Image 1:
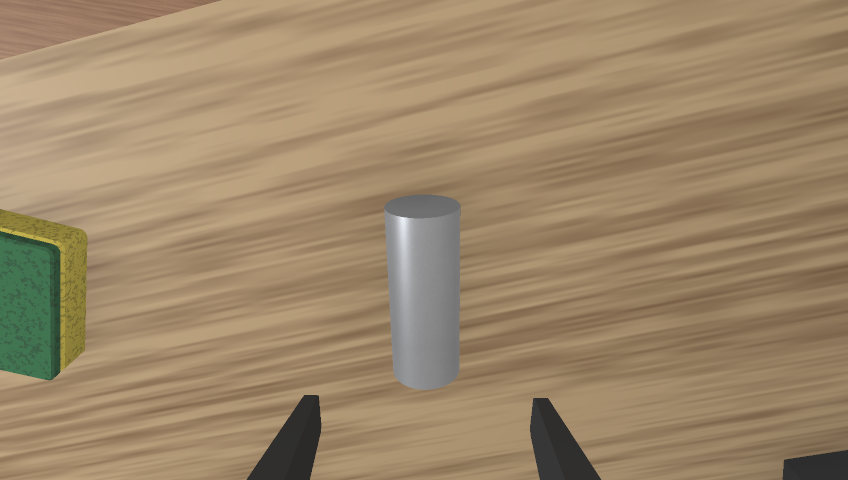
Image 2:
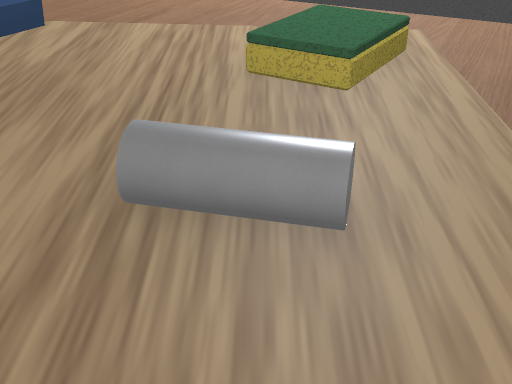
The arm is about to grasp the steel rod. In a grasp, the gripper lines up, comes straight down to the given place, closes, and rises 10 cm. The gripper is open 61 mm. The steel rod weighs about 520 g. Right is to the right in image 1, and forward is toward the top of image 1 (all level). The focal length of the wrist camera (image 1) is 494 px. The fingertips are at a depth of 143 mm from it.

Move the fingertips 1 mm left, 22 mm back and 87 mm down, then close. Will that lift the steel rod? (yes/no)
yes

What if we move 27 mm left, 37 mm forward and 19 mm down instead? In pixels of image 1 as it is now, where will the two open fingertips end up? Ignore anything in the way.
[232, 267] and [437, 270]

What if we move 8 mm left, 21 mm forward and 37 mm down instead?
[314, 285] and [492, 287]

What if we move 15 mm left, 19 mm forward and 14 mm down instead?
[275, 329] and [478, 331]

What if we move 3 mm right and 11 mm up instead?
[321, 438] and [548, 441]
